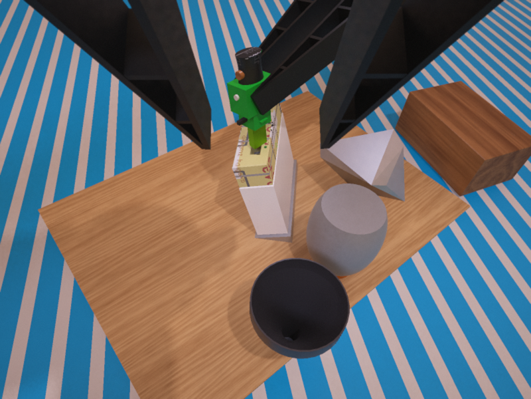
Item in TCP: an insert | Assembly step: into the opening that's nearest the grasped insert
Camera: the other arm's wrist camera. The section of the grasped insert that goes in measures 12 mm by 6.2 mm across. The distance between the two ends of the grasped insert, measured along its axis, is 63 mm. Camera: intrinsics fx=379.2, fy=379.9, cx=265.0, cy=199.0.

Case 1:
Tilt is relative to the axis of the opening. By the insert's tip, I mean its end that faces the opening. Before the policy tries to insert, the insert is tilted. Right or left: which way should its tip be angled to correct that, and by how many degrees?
Right, 10 degrees
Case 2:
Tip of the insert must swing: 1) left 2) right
2
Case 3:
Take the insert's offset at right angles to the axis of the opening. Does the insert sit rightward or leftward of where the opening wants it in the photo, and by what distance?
Rightward, 2.2 mm
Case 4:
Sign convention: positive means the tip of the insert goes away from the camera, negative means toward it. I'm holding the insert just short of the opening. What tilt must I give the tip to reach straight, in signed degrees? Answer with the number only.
4
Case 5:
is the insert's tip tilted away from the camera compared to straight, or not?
no
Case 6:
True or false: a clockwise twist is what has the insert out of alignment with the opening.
True
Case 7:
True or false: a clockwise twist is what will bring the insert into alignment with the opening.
False
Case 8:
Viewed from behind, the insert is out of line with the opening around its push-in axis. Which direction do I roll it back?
Counterclockwise
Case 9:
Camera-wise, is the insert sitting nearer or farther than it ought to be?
farther
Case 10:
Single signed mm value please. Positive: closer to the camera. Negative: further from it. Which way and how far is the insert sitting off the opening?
-2.0
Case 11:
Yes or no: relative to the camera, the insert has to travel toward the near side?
Yes
